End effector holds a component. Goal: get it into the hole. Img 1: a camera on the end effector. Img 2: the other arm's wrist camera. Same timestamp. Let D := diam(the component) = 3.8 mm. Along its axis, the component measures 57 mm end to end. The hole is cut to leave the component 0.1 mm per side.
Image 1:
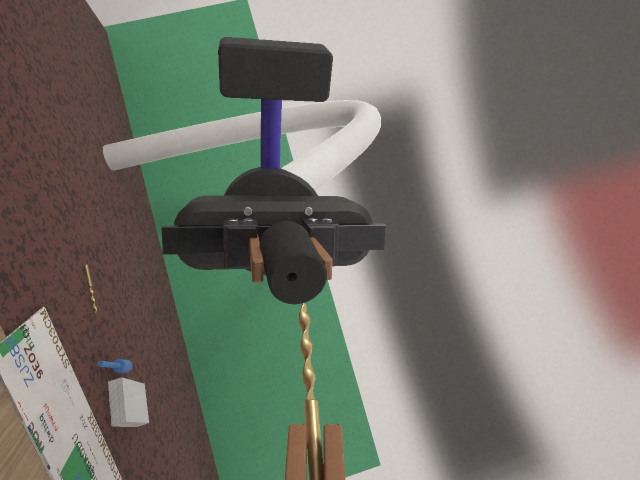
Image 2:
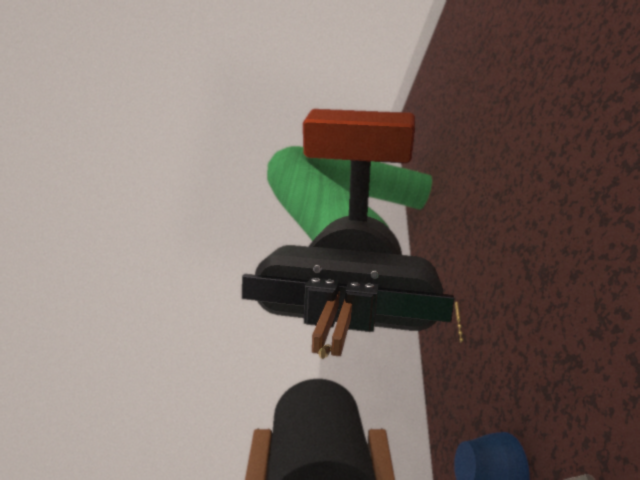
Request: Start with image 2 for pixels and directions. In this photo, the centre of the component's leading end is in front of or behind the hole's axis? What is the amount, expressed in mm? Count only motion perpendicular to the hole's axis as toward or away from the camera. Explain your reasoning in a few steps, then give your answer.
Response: Image 2: leading end at [323, 353], hole at [326, 410]
Image 1: leading end at [303, 306], hole at [291, 277]
Let g be the gap along the axis, d the offset away from image 2's camera, and s the offset to the right in image 2
s ≈ 1.4 mm
In image 2 it looks 18.1 mm out along the axis: 0.54 g - 0.84 d + 0.01 s = 18.1
In image 1 it looks 10.3 mm out along the axis: 0.52 g + 0.77 d - 0.38 s = 10.3
Solving: g = 27.0 mm, d = -4.2 mm
Answer: 4.2 mm in front
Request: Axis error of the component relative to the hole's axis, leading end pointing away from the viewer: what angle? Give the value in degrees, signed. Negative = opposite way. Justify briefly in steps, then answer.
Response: Leading end at [323, 353]
50 mm back along its center line: [327, 348]
If it were straight, that would be at [316, 304]
The difference has a component of 41.1 px away from the viewer
At about 2.05 px/mm, that's 41.1 / 2.05 = 20.0 mm
Its back end leans asin(20.0 / 50) = 24° that way, so its leading end points toward the viewer
Answer: -24
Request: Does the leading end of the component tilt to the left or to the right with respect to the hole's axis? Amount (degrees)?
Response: 3° left
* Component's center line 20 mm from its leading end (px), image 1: [308, 363]
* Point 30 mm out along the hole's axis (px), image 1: [307, 322]
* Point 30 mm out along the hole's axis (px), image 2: [320, 360]
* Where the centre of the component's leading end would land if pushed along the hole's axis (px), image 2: [329, 397]
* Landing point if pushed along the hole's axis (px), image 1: [289, 268]
